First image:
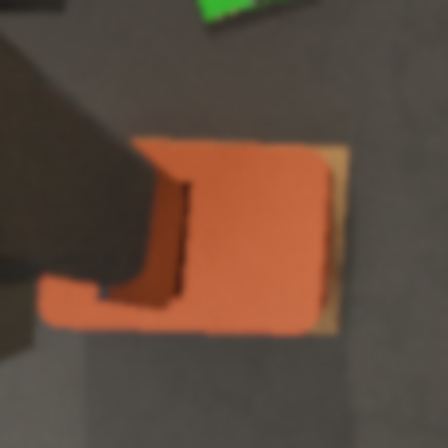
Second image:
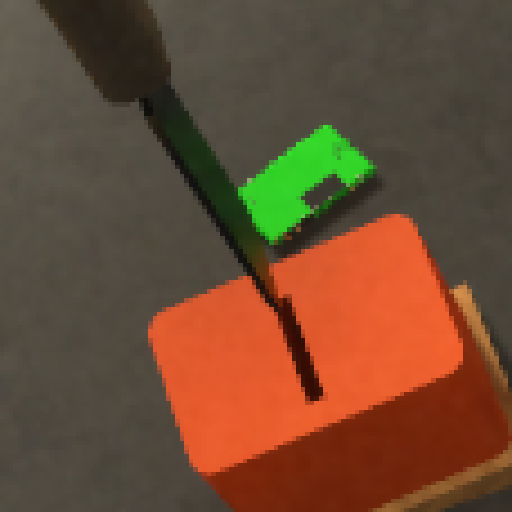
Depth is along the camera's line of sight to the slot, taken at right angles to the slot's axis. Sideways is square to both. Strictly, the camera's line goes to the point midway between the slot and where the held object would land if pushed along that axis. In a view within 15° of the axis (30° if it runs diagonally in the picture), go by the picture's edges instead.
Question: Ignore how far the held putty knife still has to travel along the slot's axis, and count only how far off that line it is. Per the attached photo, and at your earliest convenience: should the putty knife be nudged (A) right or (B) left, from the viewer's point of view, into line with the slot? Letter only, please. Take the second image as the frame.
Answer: B
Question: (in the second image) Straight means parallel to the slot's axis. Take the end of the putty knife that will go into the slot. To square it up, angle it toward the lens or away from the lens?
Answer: Away from the lens
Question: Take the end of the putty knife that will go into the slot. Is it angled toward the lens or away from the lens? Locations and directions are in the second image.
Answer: Toward the lens
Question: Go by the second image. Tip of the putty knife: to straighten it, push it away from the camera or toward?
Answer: Away
